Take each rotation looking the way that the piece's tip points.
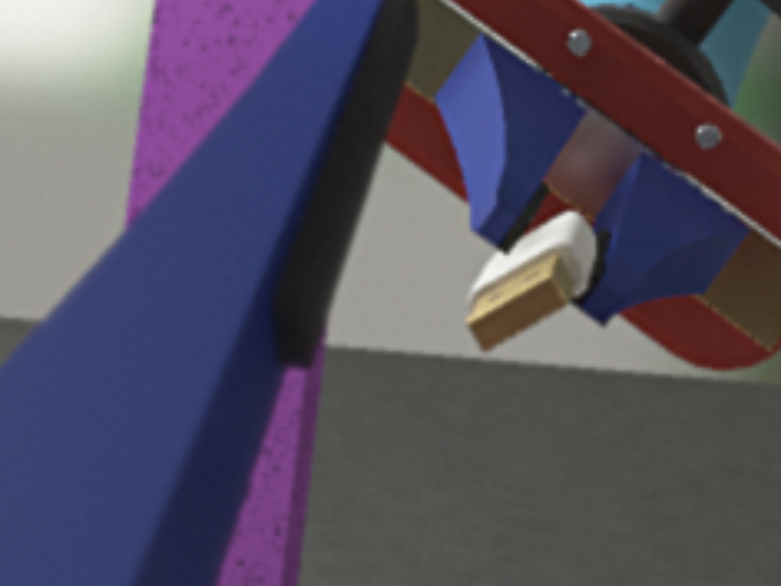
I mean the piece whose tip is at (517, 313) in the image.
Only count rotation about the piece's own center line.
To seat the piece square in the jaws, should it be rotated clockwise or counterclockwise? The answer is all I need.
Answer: Clockwise
